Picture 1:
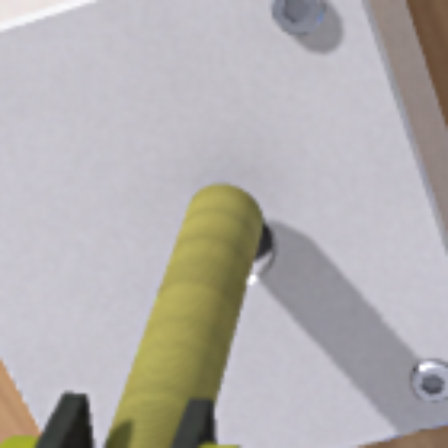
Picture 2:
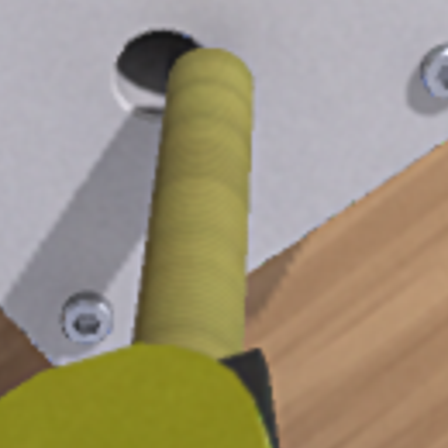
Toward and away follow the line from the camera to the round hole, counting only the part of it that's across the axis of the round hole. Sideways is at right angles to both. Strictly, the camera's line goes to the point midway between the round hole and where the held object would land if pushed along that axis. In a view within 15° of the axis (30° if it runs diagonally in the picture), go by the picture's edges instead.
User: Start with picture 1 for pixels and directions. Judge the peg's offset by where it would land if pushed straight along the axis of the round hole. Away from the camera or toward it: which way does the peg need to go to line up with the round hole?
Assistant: away

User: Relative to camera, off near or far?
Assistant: Near

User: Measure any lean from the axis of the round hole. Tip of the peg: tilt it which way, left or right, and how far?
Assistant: 3° to the right

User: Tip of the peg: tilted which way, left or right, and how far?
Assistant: 3° to the left

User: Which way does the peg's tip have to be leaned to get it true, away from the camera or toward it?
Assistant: Away
